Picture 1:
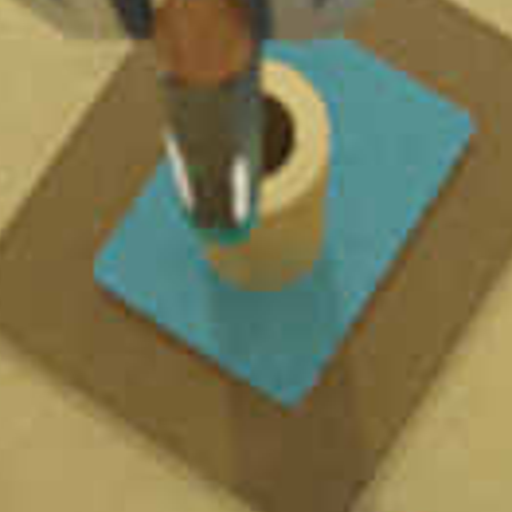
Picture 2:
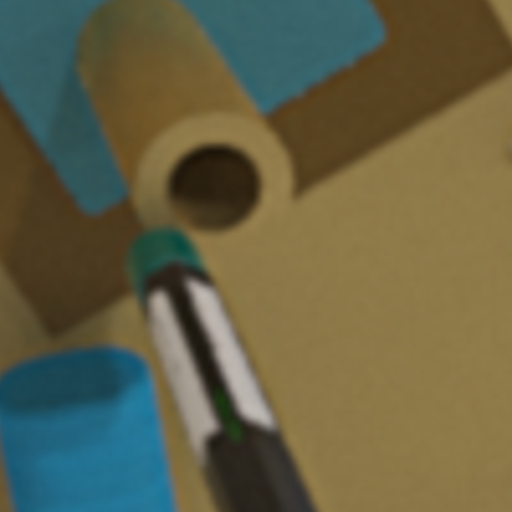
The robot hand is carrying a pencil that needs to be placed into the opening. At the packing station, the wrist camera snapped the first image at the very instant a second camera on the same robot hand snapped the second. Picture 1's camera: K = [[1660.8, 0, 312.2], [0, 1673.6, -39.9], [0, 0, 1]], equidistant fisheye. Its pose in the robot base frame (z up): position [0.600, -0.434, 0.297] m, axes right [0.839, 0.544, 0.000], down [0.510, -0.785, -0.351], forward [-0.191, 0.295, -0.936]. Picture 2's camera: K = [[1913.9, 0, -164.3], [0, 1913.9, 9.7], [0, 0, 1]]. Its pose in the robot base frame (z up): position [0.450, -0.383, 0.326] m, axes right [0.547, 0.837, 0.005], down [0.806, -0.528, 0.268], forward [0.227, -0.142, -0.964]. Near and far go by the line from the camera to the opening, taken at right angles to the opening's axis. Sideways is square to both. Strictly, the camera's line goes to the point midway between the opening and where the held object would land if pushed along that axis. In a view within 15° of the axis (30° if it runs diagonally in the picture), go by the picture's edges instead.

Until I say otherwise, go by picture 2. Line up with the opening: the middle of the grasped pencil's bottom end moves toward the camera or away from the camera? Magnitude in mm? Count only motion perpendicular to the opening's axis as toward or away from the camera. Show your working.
Picture 2: leading end at (161, 258), opening at (214, 188)
Picture 1: leading end at (222, 209), opening at (248, 134)
Let g be the gap along the axis, d the offset away from picture 2's camera, and s the offset to the right in picture 2
s ≈ -10.9 mm
In picture 2 it looks 5.2 mm out along the axis: 0.4 g + 0.91 d + 0.04 s = 5.2
In picture 1 it looks -9.4 mm out along the axis: 0.25 g - 0.72 d + 0.65 s = -9.4
Solving: g = 3.8 mm, d = 4.5 mm
Final answer: Toward, 4.5 mm
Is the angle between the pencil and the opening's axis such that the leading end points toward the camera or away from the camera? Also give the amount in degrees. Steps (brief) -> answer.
If it were straight, the pencil would be seen about 25° from end-on
It's seen about 28° from end-on
Its back end leans 28 - 25 = 3° away from the camera, so its leading end points toward the camera
Final answer: Toward, 3°
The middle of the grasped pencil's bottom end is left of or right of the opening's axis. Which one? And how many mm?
Left, 10.9 mm
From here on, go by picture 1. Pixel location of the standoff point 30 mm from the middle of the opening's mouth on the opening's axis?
(239, 72)
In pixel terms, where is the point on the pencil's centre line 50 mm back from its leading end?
(212, 129)
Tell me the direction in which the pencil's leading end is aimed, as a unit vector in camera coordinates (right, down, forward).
[-0.03, 0.31, 0.95]
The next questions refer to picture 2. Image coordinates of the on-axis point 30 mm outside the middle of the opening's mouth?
(260, 273)
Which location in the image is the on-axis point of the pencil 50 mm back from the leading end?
(239, 447)
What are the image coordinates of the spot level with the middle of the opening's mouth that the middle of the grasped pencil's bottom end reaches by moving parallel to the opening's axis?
(157, 247)
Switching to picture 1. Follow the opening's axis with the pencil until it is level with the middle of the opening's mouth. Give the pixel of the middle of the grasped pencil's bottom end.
(223, 215)
